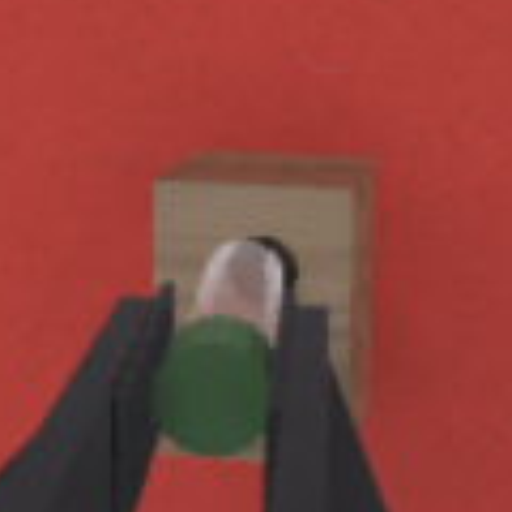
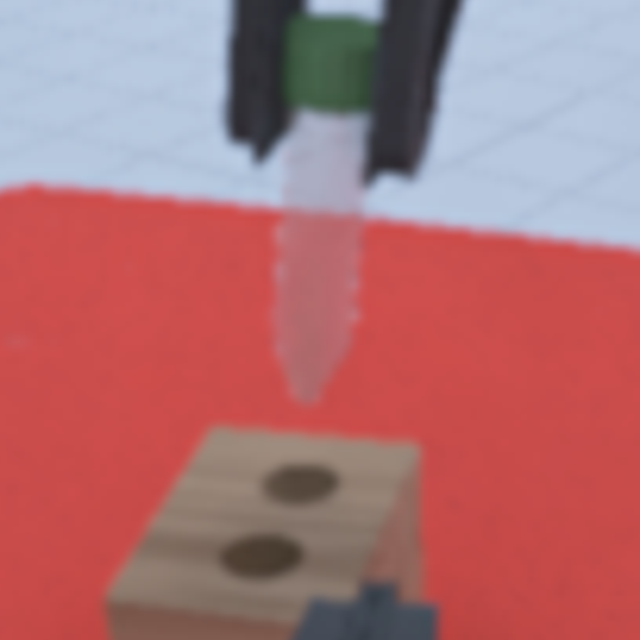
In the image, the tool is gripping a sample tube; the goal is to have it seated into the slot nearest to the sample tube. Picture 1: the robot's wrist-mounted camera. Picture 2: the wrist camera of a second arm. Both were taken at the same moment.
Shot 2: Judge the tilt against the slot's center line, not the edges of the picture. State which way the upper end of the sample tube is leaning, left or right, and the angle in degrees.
Right, 7.2 degrees
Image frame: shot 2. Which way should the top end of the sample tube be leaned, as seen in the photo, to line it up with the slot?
Left
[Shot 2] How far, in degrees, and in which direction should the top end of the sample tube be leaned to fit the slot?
7.2° to the left
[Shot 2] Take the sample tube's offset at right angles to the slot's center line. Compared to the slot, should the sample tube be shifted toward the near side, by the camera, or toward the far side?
Toward the near side, 5.5 mm.
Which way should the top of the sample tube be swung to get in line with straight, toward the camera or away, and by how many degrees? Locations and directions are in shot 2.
Away from the camera, 3.9°
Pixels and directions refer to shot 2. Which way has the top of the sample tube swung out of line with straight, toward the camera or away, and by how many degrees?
Toward the camera, 3.9°
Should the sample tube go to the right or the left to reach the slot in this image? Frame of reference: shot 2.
The left
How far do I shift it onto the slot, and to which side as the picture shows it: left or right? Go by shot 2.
1.9 mm to the left
